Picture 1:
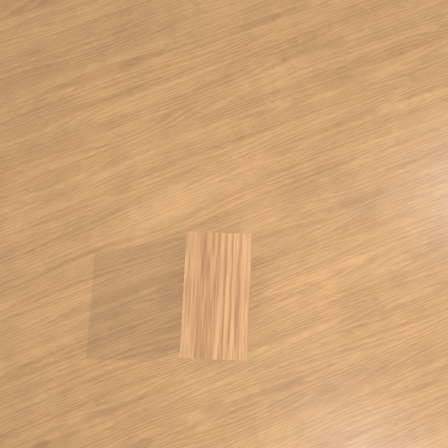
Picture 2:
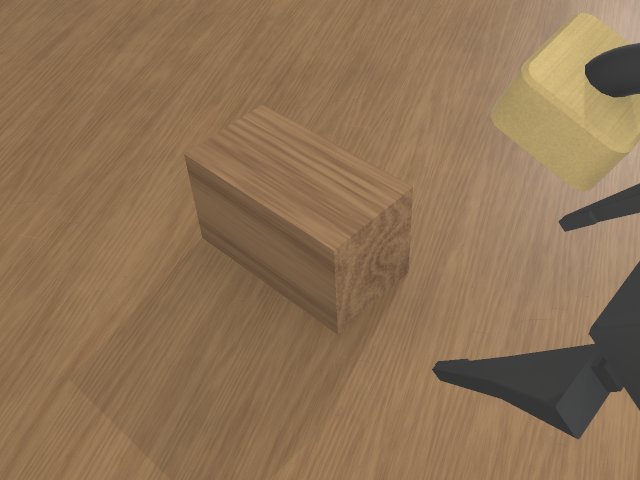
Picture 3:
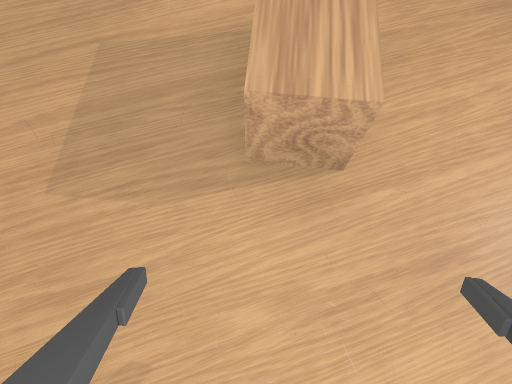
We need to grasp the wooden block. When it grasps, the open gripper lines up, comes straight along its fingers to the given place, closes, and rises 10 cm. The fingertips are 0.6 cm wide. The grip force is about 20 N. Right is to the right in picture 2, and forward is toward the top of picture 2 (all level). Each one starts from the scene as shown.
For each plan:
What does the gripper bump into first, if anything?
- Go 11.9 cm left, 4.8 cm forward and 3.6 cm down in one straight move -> The wooden block
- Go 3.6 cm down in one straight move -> Nothing
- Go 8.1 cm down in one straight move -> The table
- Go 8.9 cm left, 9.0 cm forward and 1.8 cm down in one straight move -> Nothing
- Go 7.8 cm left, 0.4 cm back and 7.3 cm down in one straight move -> The table
